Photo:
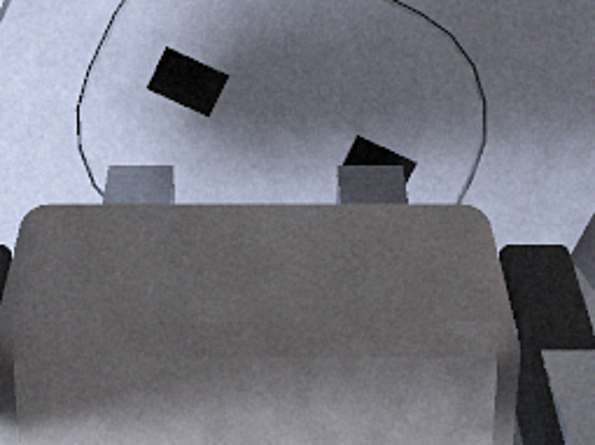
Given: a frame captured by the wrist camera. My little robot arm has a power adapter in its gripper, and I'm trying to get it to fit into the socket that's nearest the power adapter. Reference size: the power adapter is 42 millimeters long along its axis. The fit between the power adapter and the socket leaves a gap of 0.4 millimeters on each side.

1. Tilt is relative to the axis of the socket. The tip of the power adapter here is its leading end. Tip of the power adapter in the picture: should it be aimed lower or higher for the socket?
lower

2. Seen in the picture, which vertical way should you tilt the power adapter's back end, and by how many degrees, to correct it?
Up, 10°

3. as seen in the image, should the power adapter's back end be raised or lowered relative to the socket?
it should be raised.

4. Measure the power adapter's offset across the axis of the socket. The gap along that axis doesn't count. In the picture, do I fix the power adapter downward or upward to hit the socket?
Fix it upward in the picture.

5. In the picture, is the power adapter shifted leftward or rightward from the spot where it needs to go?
It's shifted leftward.

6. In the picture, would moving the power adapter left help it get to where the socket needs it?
No

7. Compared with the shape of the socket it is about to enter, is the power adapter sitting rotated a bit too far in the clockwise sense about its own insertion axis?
No

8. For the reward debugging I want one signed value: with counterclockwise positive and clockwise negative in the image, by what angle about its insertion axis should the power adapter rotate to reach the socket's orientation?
-26°

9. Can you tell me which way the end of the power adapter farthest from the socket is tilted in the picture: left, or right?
Left
